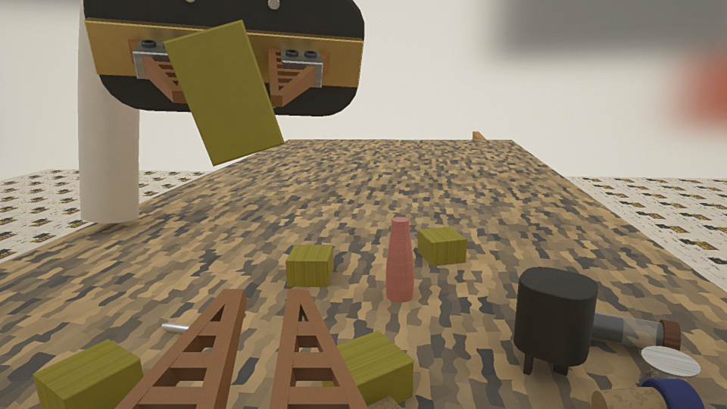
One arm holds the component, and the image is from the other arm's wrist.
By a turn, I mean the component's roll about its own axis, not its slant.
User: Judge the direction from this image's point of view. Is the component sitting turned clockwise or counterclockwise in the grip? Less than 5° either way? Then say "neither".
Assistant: counterclockwise
